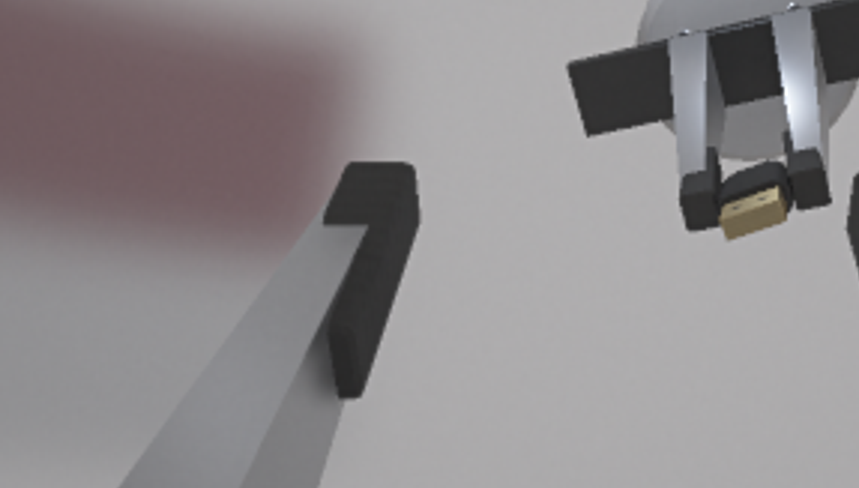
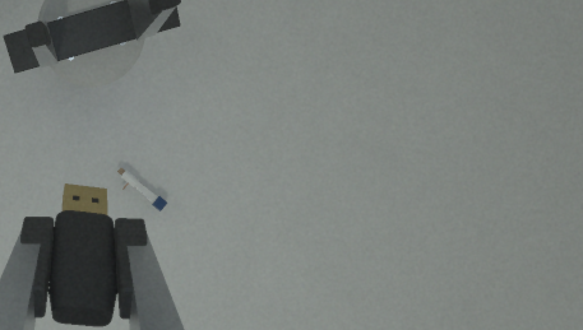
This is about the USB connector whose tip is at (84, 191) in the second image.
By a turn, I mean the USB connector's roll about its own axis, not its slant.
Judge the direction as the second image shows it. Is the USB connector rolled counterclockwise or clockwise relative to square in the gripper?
Clockwise
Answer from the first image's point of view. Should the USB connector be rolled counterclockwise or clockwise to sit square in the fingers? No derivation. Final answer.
Clockwise
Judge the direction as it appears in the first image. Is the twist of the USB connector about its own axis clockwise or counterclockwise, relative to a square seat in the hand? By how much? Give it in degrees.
Counterclockwise, 8 degrees
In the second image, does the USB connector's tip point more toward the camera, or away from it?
Away
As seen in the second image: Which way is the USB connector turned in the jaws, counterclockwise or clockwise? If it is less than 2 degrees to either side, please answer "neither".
Clockwise
